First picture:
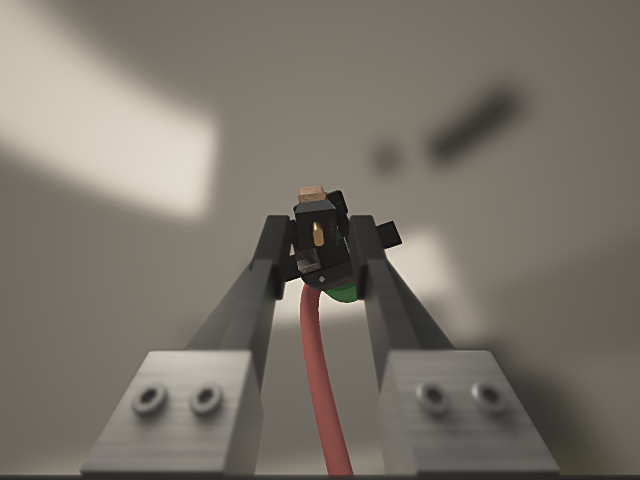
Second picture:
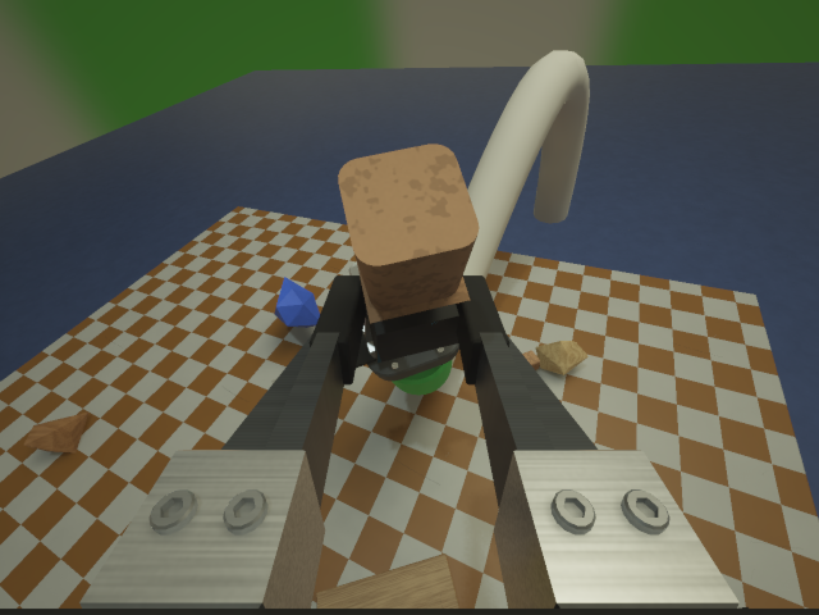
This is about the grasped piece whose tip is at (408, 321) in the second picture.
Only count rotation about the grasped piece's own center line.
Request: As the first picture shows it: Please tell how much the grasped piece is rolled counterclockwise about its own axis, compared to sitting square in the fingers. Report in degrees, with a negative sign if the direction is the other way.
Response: -14

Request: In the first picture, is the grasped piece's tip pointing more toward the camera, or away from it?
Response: Toward
